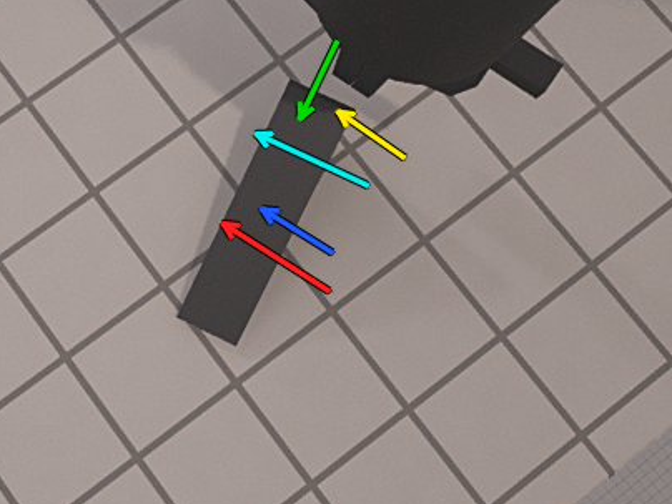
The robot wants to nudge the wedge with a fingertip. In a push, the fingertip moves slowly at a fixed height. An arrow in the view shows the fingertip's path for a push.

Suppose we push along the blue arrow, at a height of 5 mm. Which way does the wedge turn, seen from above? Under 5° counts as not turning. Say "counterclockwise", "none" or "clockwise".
clockwise

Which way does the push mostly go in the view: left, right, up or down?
left

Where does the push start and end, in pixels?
From (331, 252) to (262, 209)
